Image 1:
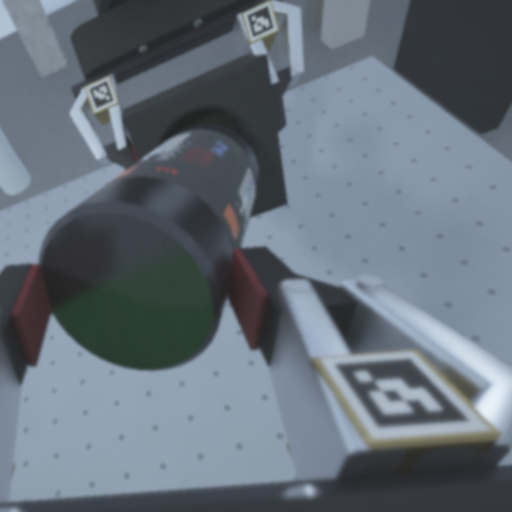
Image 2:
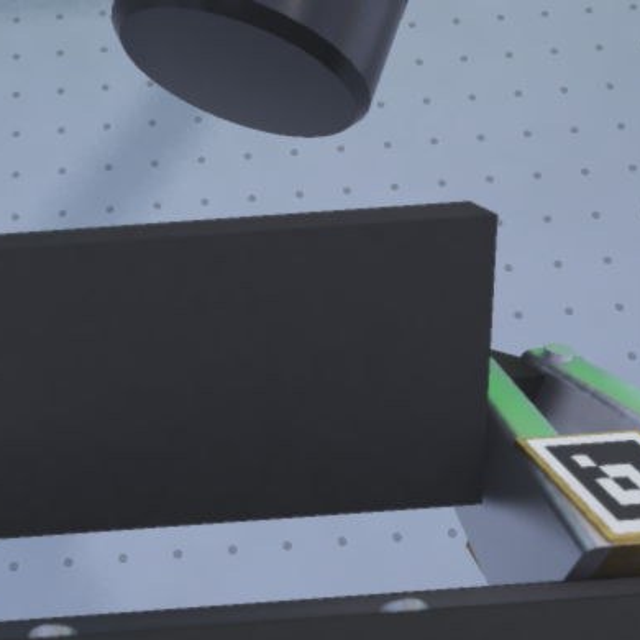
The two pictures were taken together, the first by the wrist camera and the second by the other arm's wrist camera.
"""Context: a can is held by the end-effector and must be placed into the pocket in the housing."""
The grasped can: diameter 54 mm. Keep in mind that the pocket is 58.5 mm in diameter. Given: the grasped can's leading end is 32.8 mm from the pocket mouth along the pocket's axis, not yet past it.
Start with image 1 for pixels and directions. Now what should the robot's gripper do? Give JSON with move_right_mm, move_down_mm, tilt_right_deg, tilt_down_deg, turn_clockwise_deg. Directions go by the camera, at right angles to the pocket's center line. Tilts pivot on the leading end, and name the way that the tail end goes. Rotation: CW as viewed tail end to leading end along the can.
{"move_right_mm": 6.0, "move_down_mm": -0.2, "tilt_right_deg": 22, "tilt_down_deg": -1, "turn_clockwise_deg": 0}
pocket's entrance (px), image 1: (204, 165)
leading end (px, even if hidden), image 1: (205, 181)
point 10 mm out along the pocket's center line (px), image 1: (208, 169)
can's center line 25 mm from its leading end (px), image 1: (194, 196)
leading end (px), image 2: (238, 86)
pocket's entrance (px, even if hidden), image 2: (221, 253)
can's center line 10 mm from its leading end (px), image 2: (254, 31)
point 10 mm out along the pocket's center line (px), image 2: (218, 207)
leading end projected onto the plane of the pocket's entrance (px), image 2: (247, 250)
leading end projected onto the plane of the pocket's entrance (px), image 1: (194, 165)
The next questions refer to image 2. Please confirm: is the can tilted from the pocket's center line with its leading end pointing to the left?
yes
